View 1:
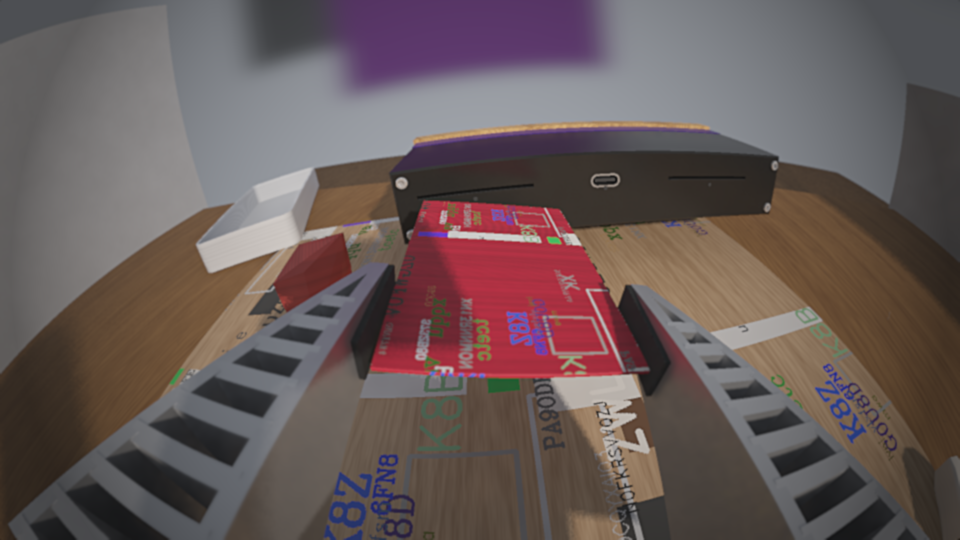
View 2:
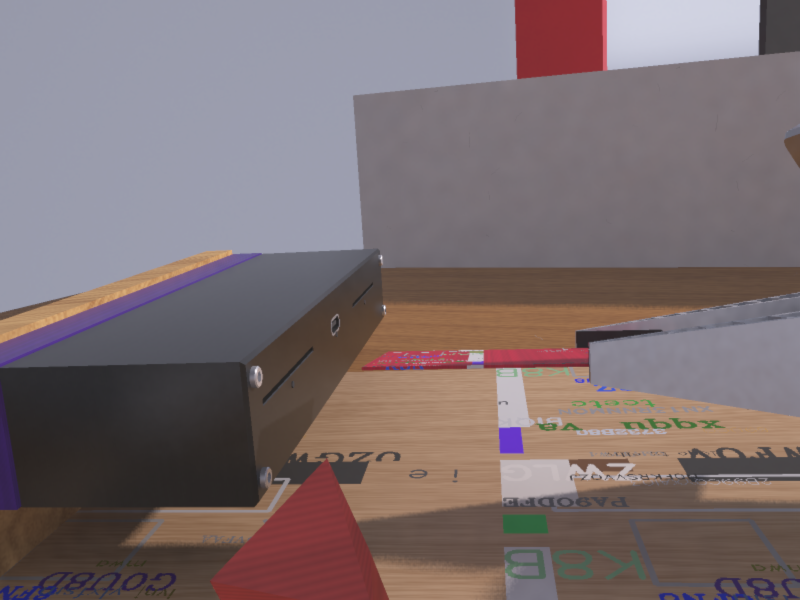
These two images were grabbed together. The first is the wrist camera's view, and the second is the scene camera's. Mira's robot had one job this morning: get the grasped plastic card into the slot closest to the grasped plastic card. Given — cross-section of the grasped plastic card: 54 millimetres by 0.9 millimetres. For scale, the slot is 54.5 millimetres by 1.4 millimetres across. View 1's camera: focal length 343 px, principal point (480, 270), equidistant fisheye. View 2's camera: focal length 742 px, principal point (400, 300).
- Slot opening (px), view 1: (474, 191)
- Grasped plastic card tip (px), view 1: (492, 205)
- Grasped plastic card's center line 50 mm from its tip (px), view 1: (503, 272)
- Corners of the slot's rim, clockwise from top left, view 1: (418, 196), (531, 184), (531, 186), (418, 199)
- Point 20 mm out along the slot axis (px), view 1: (474, 205)
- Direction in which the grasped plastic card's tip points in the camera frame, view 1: [-0.03, -0.52, 0.85]
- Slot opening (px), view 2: (291, 372)
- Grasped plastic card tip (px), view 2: (376, 359)
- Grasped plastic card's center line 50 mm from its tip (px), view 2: (546, 356)
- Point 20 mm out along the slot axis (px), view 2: (358, 370)
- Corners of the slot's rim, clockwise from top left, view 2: (312, 347), (312, 351), (264, 403), (263, 398)
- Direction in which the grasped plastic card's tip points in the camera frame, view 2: [-0.99, 0.03, 0.11]
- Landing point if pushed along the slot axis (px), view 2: (297, 361)
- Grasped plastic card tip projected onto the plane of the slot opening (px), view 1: (490, 187)
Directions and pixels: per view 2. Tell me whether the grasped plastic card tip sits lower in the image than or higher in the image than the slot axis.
Higher
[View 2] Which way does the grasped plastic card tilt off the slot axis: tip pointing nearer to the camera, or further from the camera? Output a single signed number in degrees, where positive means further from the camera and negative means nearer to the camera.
-1
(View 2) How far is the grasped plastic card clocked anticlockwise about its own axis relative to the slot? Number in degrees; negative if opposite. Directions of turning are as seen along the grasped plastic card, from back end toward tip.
-11
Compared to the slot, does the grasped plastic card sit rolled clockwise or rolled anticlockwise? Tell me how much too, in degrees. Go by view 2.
Clockwise, 11°
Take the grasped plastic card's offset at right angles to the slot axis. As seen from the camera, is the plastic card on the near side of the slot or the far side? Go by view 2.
far
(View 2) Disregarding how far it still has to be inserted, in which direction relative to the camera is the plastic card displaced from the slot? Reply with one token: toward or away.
away
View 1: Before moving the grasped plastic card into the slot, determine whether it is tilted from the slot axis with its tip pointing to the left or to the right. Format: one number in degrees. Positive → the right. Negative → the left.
-1
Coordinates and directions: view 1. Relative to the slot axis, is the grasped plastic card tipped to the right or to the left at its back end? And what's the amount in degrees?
Right, 1°
